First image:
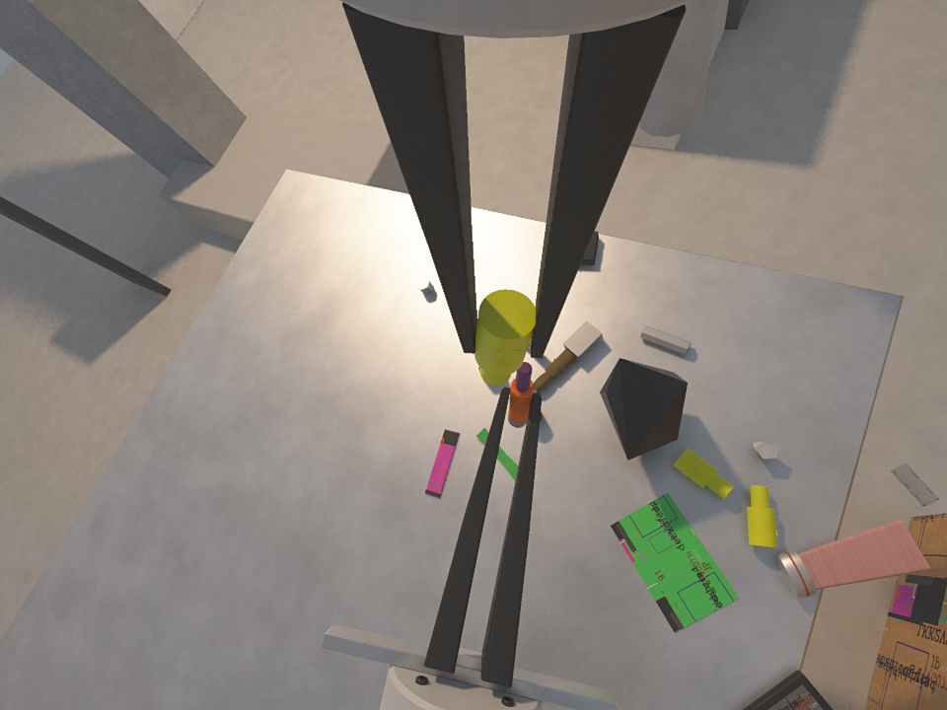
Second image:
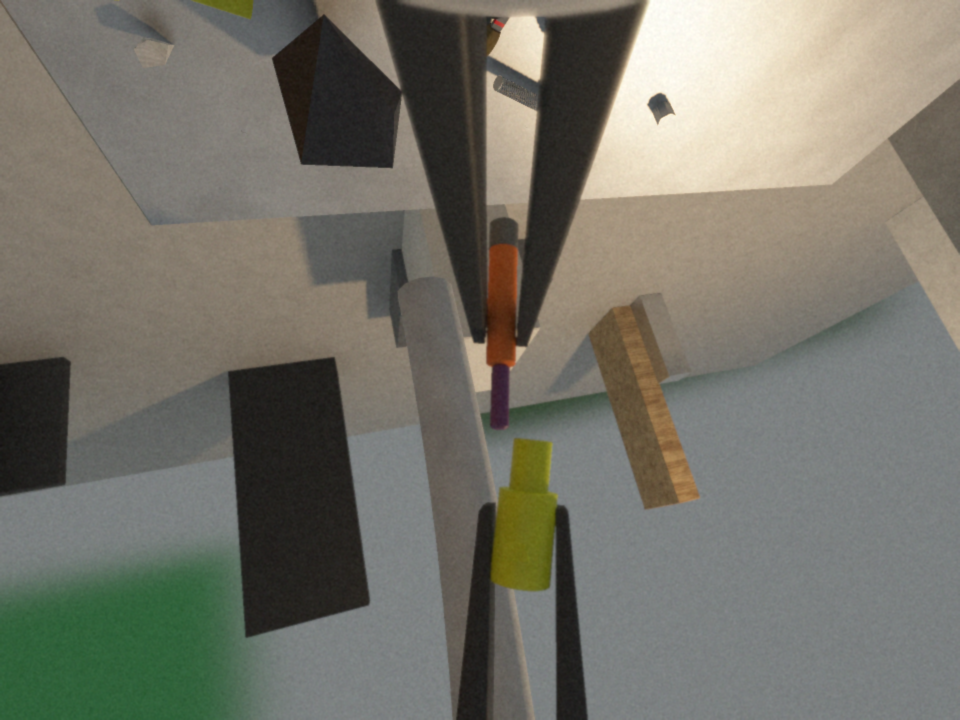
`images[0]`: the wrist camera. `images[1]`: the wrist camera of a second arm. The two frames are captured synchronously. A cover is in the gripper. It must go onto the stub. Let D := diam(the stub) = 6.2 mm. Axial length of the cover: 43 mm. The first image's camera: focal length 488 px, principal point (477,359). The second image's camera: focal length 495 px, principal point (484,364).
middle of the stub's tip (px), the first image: (524,368)
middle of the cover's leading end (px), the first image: (495,371)
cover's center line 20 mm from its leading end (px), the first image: (500,347)
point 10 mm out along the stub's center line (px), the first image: (526,358)
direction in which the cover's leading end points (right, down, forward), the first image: [-0.06, 0.44, 0.89]
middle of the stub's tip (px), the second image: (499,429)
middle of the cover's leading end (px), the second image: (533,439)
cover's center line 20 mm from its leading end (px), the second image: (527,504)
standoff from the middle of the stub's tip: 3.6 mm
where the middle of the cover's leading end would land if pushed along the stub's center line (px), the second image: (533,428)
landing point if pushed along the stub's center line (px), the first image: (495,374)
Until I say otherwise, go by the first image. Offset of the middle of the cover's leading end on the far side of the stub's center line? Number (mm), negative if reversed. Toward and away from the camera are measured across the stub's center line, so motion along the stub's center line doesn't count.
-3.6
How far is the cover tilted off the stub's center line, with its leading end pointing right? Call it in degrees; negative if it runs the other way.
-5.1
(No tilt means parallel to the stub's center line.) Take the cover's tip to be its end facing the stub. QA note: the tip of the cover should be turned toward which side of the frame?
Right
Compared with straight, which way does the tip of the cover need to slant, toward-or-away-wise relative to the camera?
Away from the camera
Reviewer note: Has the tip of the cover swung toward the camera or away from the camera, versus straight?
The tip has swung 4.5° toward the camera.
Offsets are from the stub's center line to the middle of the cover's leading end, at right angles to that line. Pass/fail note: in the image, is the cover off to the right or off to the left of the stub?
Off to the left
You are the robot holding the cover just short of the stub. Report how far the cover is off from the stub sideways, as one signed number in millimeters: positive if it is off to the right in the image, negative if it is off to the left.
-11.3 mm
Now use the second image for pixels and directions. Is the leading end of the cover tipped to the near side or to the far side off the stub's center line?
near side
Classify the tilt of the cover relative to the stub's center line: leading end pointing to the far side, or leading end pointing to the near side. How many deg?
5.0° to the near side
